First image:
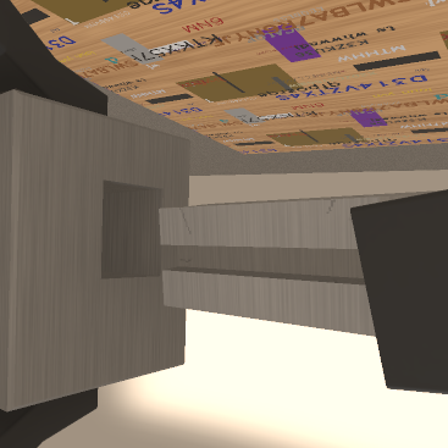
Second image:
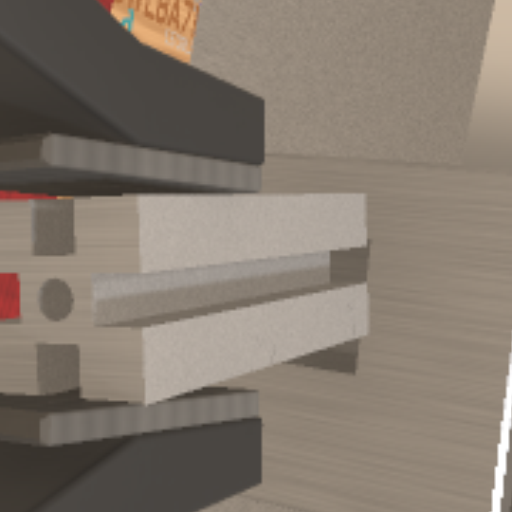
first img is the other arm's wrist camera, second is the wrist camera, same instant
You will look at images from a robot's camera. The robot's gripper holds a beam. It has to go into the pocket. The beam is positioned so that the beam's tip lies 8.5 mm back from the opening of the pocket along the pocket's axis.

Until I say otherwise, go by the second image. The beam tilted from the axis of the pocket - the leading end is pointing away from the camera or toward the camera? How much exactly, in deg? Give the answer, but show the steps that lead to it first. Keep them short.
If it were straight, the beam would be seen about 23° from end-on
It's seen about 23° from end-on
Its rear end leans 23 - 23 = 0°
So: 0°
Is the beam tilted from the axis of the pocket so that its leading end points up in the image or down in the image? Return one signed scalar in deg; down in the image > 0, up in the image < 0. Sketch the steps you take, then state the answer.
Leading end at [301, 264]
30 mm back along its center line: [165, 284]
If it were straight, that would be at [167, 263]
The difference has a component of 20.3 px down in the image
At about 11.49 px/mm, that's 20.3 / 11.49 = 1.8 mm
Its rear end leans asin(1.8 / 30) = 3° that way, so its leading end points up in the image
So: -3
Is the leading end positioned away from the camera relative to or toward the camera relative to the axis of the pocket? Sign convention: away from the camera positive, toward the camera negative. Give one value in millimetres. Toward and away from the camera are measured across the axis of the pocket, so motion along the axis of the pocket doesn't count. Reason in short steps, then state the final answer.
The second image: leading end at [301, 264], pocket at [299, 298]
The first image: leading end at [191, 251], pocket at [133, 231]
Let g be the gap along the axis, d the offset away from the second image's camera, and s the offset downward in the second image
s ≈ -3.8 mm
In the second image it looks -0.4 mm out along the axis: 0.39 g + 0.92 d + 0.03 s = -0.4
In the first image it looks 9.2 mm out along the axis: 0.77 g - 0.07 d - 0.63 s = 9.2
Solving: g = 8.5 mm, d = -3.9 mm
So: -3.9
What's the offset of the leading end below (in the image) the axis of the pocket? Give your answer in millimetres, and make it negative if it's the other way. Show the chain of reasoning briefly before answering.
Leading end at [301, 264], pocket at [299, 298]
Gap along the axis ≈ 8.5 mm
Pushed straight in, it lands at [329, 265]
Its miss has a component of 32.5 px up in the image
Scale that way ≈ 8.51 px/mm
Offset = 32.5 / 8.51 = 3.8 mm
So: -3.8
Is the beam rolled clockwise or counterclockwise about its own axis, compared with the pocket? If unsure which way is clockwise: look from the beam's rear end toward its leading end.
Counterclockwise
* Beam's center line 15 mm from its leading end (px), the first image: [282, 255]
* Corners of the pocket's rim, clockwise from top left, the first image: [103, 179], [162, 188], [160, 276], [101, 279]
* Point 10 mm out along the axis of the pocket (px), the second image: [264, 300]
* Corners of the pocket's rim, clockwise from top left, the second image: [246, 225], [371, 238], [355, 375], [233, 354]
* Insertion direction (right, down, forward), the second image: [0.51, -0.01, 0.86]
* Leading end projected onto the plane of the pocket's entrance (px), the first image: [149, 250]
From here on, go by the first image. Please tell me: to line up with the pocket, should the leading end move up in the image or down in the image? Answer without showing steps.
Up
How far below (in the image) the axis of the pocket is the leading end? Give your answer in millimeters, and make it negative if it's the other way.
3.3
